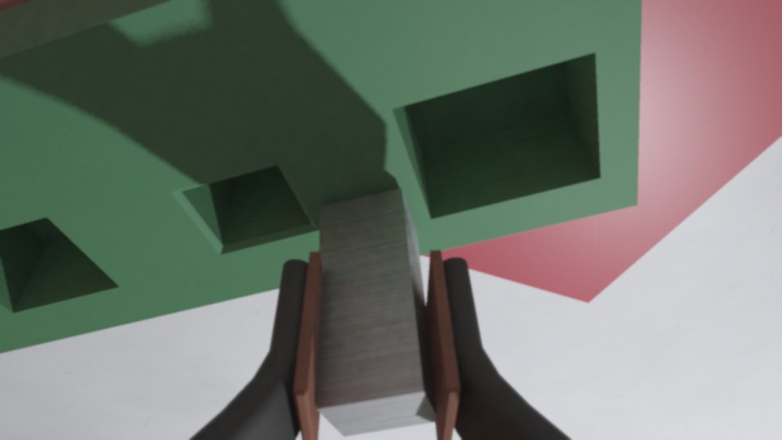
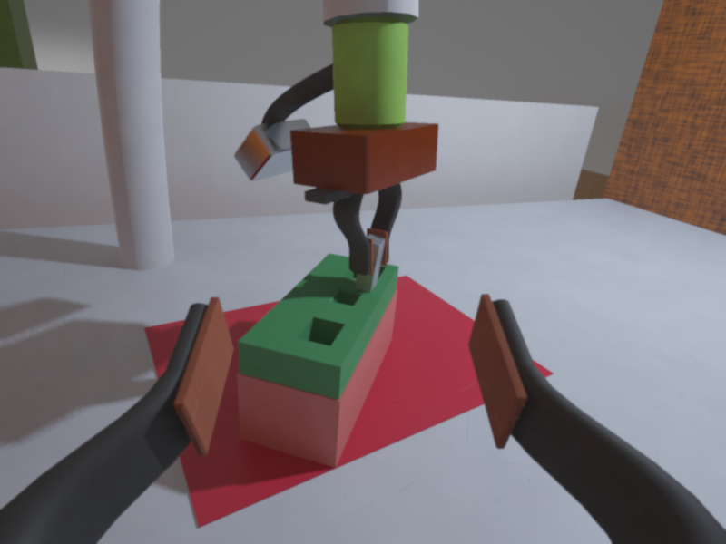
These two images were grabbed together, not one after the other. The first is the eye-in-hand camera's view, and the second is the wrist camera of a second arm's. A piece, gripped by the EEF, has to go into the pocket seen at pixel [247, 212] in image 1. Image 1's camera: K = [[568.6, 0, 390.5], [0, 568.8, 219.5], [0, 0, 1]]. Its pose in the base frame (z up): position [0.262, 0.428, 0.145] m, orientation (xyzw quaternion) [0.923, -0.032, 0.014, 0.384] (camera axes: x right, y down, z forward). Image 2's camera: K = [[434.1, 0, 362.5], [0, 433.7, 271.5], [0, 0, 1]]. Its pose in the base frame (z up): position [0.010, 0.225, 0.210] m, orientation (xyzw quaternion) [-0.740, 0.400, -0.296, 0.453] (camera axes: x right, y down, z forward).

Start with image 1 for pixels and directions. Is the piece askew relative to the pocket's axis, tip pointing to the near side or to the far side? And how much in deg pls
5° to the near side
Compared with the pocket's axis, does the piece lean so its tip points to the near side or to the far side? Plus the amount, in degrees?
5° to the near side
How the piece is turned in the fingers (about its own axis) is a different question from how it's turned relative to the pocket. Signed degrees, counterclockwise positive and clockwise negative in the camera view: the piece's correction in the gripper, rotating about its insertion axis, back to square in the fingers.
-15°
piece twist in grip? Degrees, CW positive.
-15°
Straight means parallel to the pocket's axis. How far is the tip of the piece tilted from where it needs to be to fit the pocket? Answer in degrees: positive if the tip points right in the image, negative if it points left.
-2°
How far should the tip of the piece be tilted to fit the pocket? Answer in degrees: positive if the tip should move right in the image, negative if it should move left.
+2°
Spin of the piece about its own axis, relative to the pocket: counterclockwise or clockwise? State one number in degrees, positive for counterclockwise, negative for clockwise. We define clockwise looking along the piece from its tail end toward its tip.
-2
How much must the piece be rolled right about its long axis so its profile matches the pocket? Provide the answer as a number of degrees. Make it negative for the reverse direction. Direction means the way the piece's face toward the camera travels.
-2
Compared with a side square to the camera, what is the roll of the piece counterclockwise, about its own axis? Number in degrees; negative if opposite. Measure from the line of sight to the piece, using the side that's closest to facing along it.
14
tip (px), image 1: [369, 217]
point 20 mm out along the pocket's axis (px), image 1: [231, 302]
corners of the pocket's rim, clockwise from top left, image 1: [179, 195], [277, 169], [311, 228], [222, 250]
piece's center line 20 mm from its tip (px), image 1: [375, 313]
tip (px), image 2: [365, 286]
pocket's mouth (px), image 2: [346, 296]
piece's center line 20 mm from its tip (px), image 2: [370, 261]
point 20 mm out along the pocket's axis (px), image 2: [348, 270]
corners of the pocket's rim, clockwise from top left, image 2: [340, 289], [360, 293], [352, 305], [331, 300]
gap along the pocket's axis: 0.7 mm
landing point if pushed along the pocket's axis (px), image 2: [365, 286]
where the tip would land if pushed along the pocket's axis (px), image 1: [369, 215]
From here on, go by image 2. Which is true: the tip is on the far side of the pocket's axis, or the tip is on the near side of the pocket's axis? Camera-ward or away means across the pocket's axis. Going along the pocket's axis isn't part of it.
far side
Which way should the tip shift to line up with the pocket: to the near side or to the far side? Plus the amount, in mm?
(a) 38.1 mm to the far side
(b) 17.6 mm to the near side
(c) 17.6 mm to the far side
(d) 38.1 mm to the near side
b
